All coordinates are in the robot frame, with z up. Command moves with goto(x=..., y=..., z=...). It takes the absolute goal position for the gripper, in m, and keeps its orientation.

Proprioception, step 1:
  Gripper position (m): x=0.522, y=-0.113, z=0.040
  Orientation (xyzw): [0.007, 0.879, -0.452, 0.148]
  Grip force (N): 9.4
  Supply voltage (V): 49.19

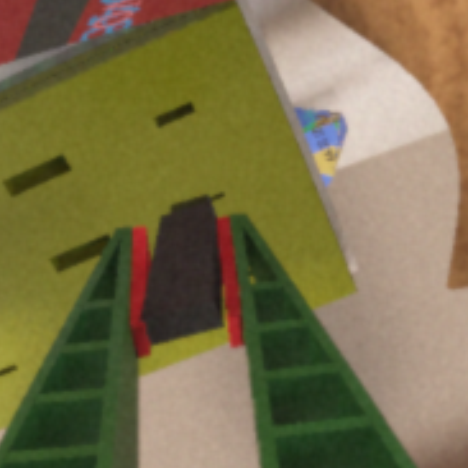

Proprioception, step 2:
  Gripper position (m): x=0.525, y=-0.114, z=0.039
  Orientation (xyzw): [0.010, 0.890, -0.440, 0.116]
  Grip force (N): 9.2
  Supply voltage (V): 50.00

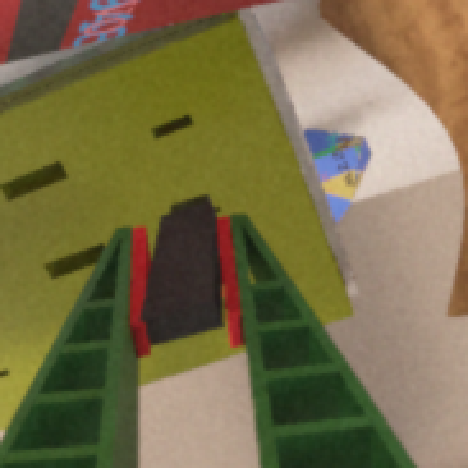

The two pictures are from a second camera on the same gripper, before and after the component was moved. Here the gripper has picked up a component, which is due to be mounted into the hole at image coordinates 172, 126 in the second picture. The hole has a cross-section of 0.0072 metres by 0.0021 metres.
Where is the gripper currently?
x=0.525, y=-0.114, z=0.039
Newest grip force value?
9.2 N
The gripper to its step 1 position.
goto(x=0.522, y=-0.113, z=0.040)
